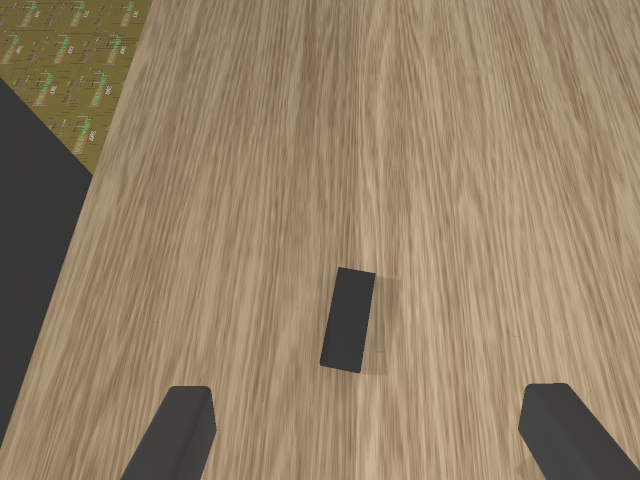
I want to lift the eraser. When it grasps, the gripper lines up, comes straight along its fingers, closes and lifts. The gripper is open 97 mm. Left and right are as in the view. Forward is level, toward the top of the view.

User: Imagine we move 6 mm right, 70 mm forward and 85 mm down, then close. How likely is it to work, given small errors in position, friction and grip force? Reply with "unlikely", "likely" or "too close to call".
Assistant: unlikely

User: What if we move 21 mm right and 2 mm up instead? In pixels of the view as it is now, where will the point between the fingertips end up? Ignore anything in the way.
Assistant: (432, 408)

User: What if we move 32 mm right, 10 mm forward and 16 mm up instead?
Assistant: (478, 368)

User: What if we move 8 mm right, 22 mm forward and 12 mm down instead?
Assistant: (382, 345)
